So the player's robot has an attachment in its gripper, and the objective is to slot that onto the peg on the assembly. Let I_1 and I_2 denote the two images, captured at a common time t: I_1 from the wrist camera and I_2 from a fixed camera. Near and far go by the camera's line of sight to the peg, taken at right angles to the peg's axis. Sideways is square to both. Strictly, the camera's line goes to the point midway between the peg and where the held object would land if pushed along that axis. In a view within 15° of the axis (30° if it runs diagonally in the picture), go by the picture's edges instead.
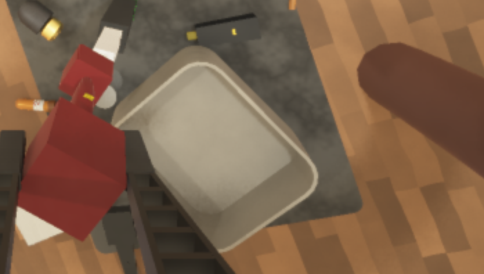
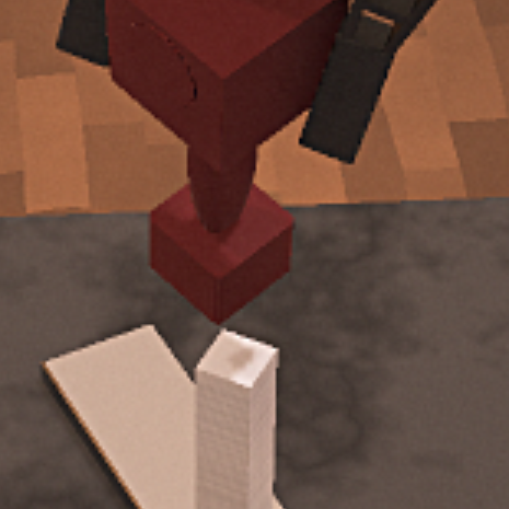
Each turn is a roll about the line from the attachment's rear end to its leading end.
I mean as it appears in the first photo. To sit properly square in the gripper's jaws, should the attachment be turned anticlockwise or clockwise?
Anticlockwise
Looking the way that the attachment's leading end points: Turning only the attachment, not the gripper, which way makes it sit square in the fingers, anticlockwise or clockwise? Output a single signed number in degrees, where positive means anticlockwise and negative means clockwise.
27
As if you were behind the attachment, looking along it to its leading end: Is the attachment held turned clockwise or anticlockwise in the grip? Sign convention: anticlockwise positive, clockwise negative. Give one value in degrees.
-27
